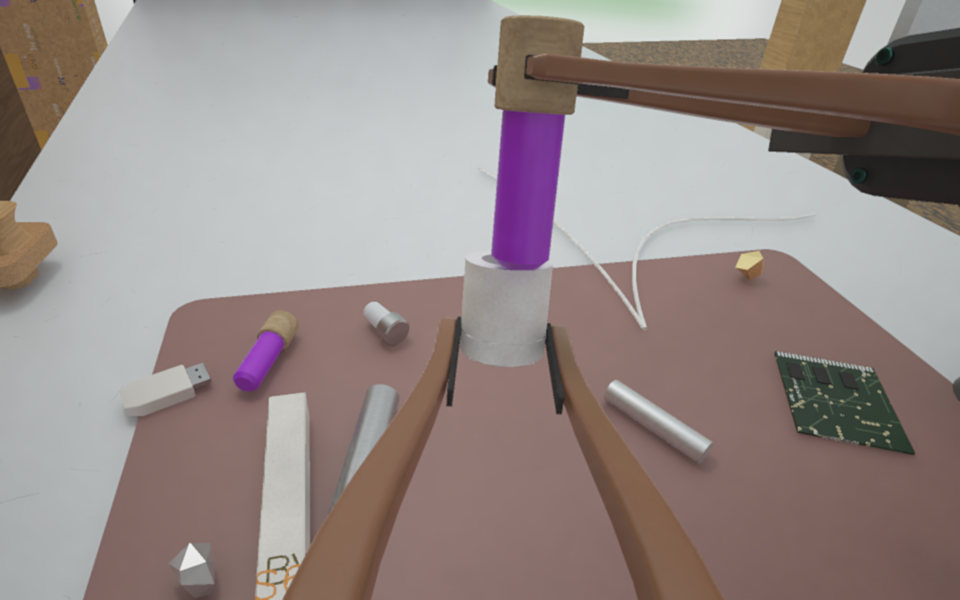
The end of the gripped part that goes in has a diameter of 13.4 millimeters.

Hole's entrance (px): (509, 259)
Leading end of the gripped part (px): (519, 264)
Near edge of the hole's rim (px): (508, 266)
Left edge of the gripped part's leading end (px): (498, 262)
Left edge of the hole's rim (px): (481, 257)
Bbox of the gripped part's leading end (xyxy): [498, 259, 539, 270]
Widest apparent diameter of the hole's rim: 55 px
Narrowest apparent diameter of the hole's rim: 12 px
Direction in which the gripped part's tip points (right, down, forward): [-0.07, 0.95, 0.32]
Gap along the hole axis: 0.13 cm
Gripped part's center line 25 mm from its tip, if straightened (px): (528, 152)
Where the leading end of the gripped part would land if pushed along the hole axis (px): (518, 270)

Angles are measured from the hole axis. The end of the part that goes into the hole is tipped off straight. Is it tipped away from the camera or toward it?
away

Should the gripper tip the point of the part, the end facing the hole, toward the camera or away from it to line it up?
Toward the camera

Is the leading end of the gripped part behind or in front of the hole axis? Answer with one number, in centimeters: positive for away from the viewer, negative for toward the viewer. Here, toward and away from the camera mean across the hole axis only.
-0.98

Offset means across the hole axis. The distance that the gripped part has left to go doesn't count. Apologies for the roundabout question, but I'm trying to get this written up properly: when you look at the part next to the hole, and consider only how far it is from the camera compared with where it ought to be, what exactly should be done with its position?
Move it farther from the camera

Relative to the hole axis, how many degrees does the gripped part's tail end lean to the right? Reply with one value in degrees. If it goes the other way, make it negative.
1
